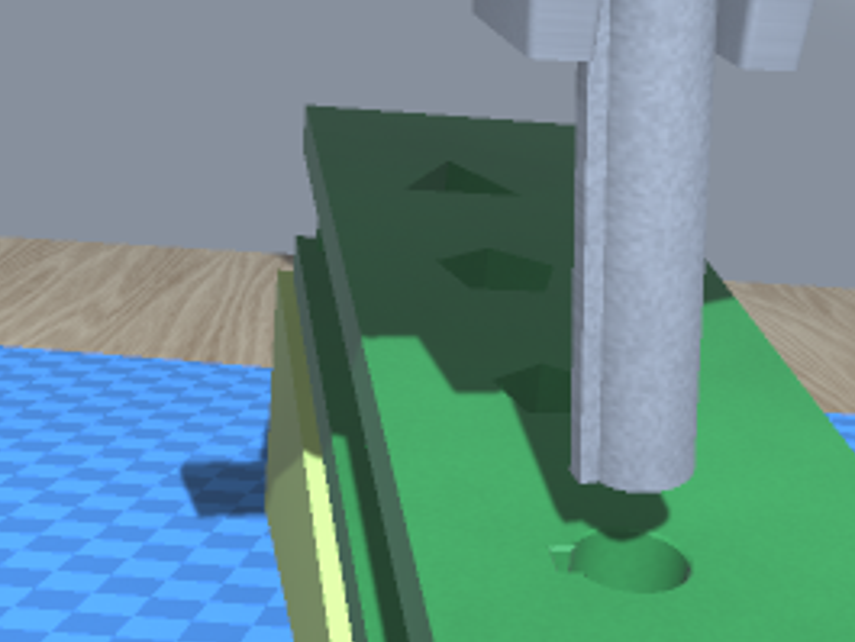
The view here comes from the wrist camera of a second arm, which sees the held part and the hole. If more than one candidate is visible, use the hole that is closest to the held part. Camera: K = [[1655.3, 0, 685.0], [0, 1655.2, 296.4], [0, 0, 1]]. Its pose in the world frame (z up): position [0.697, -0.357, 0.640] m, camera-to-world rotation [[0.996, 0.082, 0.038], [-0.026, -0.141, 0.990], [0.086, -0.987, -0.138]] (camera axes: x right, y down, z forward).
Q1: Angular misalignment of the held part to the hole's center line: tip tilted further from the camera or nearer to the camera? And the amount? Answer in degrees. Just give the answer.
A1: Further, 2°
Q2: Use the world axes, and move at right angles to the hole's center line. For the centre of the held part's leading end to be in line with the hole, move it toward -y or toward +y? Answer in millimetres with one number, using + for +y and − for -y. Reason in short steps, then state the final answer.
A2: Move to the right ≈ 0.5 mm, along [1.00, -0.04, -0.08]
Move further from the camera ≈ -2.1 mm, along [0.06, 0.97, 0.22]
y: 0.5 × -0.04 + -2.1 × 0.97 = -2.1 mm
Answer: -2.1
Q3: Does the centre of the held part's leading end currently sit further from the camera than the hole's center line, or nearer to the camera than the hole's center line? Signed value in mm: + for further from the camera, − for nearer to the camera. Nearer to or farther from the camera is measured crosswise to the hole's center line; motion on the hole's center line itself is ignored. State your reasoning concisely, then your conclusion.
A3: Tip at (641, 465), hole at (631, 558)
Gap along the axis ≈ 8.9 mm
Pushed straight in, it lands at (627, 547)
Its miss has a component of 10.8 px further from the camera
Scale that way ≈ 5.2 px/mm
Offset = 10.8 / 5.2 = 2.1 mm
Answer: 2.1
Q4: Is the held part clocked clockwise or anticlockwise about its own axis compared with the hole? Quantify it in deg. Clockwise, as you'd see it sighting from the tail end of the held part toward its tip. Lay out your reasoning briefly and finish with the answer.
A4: Across its tip, its midline runs from (583, 476) to (697, 455)
Matched to the hole, that would run from (580, 471) to (700, 460)
So it's rolled about 9° anticlockwise
Answer: Anticlockwise, 9°
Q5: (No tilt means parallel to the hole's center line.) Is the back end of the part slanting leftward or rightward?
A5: It slants leftward.
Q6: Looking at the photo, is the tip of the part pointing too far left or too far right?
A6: It's pointing too far right.
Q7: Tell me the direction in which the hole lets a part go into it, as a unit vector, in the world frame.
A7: [-0.06, 0.23, -0.97]
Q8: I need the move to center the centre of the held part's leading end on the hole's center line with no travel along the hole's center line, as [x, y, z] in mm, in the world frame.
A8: [0.4, -2.0, -0.5]
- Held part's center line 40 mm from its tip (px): (655, 57)
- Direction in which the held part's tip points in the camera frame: [-0.04, 0.92, 0.39]
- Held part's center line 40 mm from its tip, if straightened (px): (707, 59)
